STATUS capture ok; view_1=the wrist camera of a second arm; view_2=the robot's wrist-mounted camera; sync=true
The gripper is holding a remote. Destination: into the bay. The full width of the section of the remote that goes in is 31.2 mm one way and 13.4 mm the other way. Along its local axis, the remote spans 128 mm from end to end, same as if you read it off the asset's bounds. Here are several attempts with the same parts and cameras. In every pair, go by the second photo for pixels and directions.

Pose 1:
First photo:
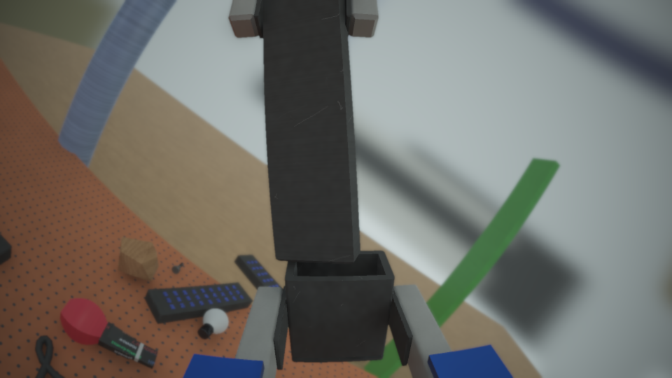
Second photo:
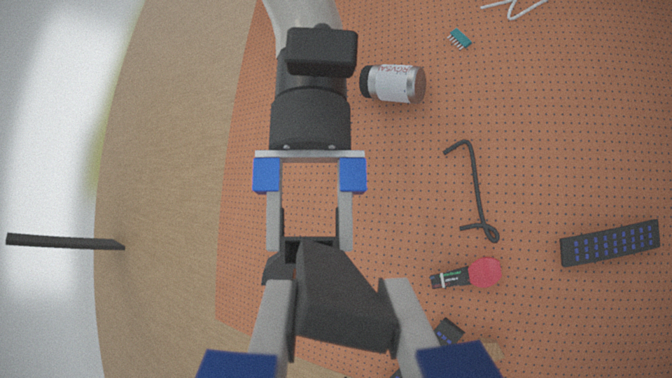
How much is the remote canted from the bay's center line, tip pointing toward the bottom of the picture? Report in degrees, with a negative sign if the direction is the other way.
-11

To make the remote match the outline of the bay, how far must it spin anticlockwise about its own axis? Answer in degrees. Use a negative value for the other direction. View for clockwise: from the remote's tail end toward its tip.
17

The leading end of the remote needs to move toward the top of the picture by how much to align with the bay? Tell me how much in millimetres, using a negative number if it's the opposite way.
0

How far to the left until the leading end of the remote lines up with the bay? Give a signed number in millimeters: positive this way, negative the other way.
8

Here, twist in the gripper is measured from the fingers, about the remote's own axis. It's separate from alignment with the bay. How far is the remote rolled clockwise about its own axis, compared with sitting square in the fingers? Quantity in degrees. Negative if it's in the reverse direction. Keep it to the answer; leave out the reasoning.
18

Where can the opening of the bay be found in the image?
(308, 252)

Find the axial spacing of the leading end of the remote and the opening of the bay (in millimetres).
3 mm

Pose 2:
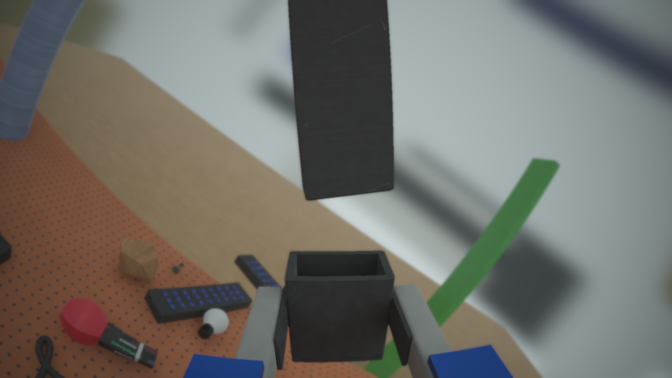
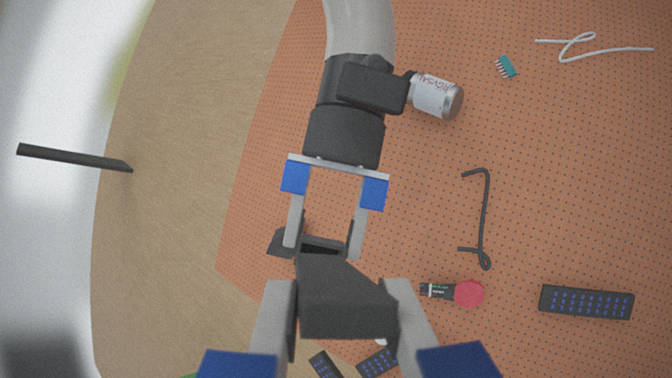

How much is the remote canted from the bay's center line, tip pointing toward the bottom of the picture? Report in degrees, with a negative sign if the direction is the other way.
2

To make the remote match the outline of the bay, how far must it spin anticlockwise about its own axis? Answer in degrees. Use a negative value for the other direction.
-7

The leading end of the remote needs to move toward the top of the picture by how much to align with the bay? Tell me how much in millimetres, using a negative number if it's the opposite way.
-1

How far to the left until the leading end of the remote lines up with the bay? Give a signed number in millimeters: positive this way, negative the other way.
-2

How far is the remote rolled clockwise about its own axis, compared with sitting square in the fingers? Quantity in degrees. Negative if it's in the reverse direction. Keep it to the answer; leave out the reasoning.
4

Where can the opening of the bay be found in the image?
(320, 256)

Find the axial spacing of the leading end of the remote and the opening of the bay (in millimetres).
31 mm

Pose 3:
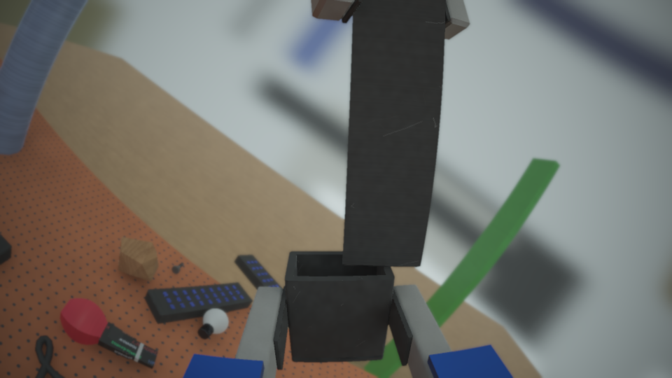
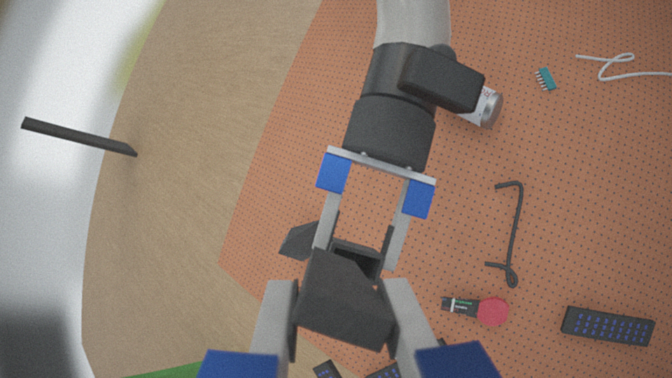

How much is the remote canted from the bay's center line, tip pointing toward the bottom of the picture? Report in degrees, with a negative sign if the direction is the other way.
2

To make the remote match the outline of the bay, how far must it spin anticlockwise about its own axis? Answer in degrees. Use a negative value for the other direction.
5

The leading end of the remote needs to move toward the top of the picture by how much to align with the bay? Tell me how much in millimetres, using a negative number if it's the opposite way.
-2

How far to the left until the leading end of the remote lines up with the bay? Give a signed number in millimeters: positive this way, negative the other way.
-17

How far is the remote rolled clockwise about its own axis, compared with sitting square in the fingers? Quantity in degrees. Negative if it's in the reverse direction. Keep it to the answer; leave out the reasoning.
22

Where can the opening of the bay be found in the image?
(355, 264)

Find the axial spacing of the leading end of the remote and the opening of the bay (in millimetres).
1 mm

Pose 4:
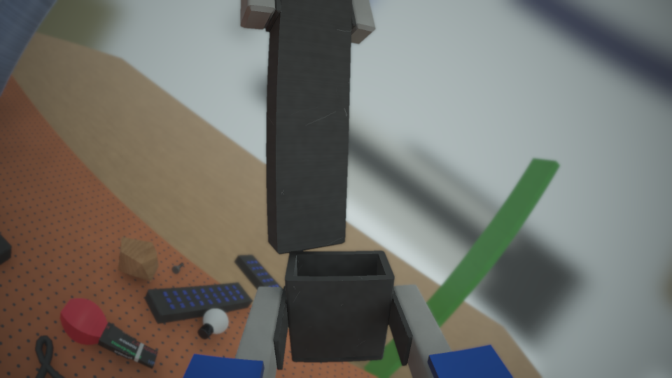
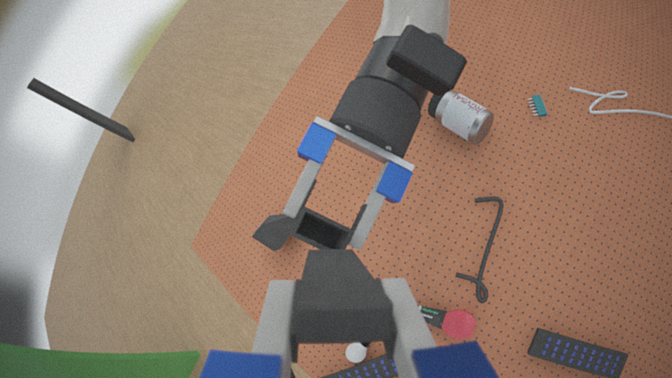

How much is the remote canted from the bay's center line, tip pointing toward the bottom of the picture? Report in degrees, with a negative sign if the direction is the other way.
-4

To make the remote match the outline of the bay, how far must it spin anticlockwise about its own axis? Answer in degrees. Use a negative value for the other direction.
-26

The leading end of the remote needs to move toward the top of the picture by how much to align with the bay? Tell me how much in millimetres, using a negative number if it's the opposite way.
18

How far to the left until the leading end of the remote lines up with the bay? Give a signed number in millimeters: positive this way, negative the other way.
6

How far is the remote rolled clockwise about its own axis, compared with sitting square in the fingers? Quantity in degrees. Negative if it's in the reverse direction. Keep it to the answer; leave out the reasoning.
0

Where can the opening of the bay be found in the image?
(322, 232)

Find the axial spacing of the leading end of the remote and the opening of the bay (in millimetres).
2 mm
